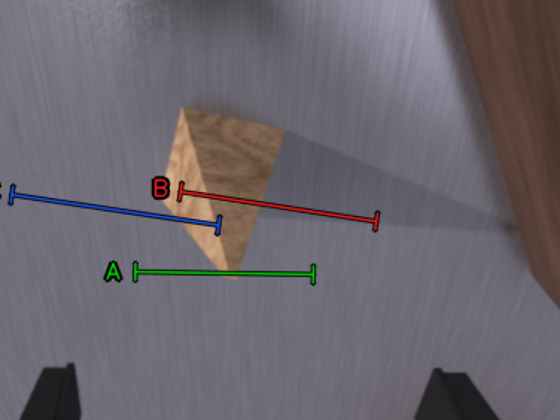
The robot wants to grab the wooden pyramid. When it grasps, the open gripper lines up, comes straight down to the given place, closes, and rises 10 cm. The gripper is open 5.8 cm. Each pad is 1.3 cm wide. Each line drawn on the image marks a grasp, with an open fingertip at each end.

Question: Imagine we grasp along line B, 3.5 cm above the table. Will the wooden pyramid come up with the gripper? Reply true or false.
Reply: true
